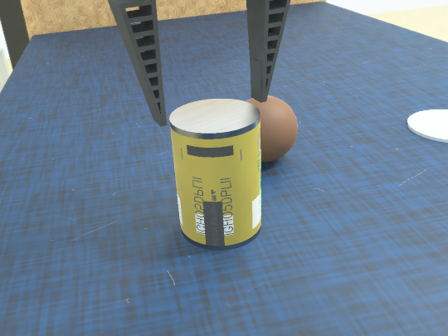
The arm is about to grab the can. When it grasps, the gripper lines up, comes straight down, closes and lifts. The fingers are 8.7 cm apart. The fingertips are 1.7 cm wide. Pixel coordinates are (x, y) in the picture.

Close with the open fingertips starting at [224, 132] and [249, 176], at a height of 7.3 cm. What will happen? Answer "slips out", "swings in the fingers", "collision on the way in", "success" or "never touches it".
success
